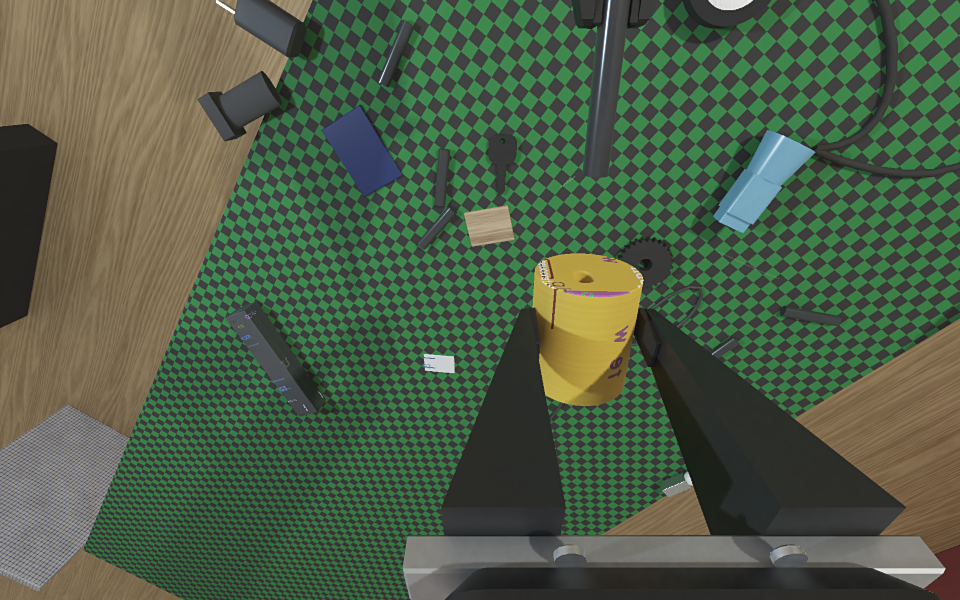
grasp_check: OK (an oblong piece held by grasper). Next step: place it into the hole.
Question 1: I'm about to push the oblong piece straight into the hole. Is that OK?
Yes. It's lined up and straight, so push it straight in.
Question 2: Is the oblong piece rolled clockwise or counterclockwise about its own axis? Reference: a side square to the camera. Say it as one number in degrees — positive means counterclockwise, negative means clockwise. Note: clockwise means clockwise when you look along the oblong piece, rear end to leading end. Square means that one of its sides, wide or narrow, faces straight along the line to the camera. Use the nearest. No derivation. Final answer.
+12
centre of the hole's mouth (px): (583, 276)
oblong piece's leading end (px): (594, 174)
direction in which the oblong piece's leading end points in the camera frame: [0.00, 0.89, 0.45]
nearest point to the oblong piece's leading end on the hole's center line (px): (594, 174)
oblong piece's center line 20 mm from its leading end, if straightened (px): (604, 89)
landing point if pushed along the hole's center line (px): (583, 276)
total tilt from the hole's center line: 0°
